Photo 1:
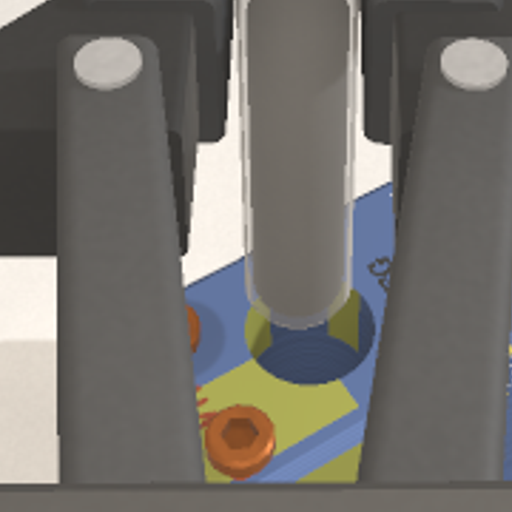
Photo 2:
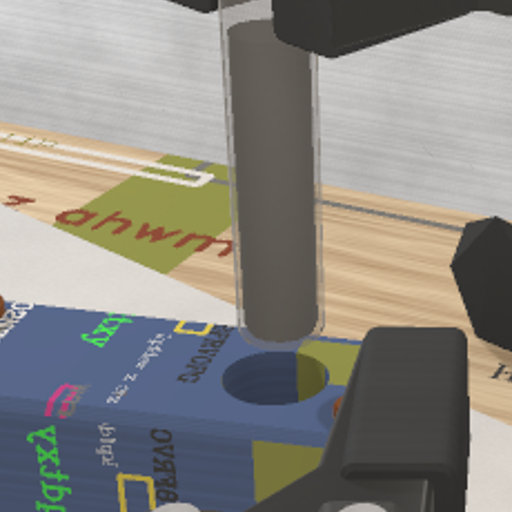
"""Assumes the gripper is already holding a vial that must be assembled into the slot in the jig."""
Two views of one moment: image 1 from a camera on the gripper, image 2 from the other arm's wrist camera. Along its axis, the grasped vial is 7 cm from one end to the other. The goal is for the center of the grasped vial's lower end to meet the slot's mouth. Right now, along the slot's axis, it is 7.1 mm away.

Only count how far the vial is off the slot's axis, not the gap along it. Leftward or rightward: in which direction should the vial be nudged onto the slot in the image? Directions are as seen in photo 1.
Rightward
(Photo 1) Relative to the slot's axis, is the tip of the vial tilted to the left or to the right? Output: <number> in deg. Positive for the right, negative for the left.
0
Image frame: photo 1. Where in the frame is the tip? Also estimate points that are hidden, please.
(298, 288)
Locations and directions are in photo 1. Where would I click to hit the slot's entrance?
(310, 328)
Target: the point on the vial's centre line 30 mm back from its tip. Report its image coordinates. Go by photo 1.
(298, 81)
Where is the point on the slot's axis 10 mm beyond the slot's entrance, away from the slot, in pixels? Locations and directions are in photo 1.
(310, 267)
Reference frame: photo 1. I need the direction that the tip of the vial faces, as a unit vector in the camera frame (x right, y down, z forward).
[-0.03, 0.79, 0.61]
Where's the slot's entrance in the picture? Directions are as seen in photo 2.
(275, 377)
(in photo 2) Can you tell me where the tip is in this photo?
(281, 331)
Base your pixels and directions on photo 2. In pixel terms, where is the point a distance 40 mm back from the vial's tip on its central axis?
(268, 18)
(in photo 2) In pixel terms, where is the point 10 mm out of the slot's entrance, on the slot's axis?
(272, 308)
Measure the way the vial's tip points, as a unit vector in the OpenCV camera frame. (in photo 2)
[-0.07, 0.87, 0.48]
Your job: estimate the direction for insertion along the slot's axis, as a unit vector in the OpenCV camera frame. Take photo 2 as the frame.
[-0.07, 0.87, 0.48]
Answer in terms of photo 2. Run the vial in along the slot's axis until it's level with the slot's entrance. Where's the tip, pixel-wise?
(283, 380)
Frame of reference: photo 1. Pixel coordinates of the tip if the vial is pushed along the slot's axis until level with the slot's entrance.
(298, 330)
